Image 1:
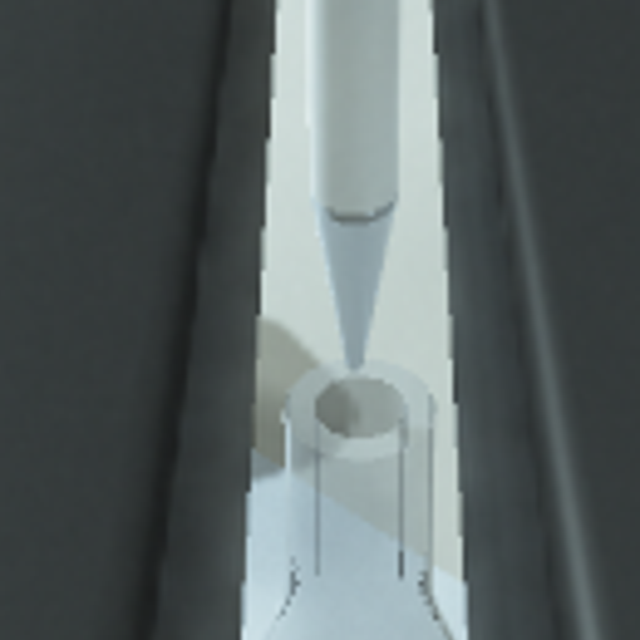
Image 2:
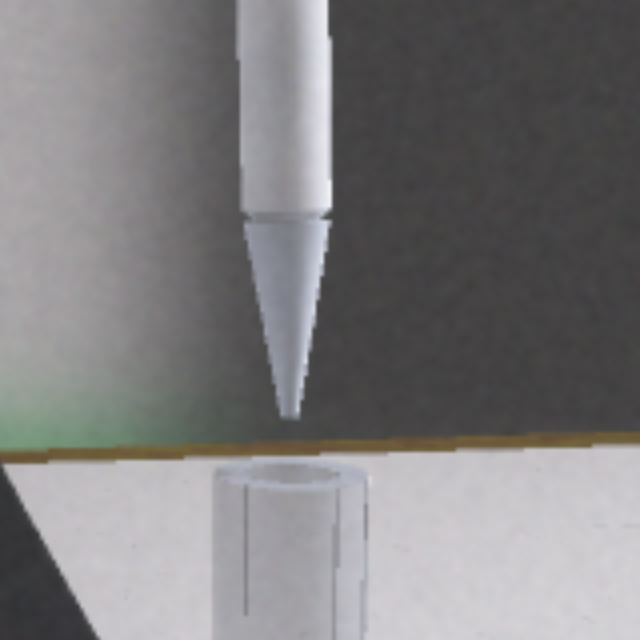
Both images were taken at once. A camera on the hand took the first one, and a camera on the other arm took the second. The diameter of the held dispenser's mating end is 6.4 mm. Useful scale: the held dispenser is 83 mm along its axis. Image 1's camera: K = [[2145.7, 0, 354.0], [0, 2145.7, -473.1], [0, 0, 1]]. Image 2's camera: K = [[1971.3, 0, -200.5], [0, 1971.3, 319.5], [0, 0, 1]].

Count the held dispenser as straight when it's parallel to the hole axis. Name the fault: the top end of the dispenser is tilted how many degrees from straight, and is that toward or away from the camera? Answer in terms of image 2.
1.8 degrees away from the camera
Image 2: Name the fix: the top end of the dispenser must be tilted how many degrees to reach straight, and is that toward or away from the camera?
1.8 degrees toward the camera
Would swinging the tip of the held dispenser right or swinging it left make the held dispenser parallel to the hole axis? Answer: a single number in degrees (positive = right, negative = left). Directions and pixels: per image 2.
-1.4
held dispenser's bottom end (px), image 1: (354, 365)
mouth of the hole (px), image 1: (359, 407)
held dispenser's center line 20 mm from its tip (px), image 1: (354, 139)
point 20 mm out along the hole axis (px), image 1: (360, 179)
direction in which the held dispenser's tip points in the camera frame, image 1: [0.00, 0.95, 0.32]
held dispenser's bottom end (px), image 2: (289, 417)
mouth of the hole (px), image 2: (290, 473)
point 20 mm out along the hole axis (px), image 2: (293, 213)
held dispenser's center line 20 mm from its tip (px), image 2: (285, 156)
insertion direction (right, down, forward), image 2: [0.03, 0.99, 0.14]
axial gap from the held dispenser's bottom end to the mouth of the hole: 4.3 mm
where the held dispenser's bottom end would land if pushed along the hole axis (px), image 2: (289, 471)
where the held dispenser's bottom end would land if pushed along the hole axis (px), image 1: (354, 412)
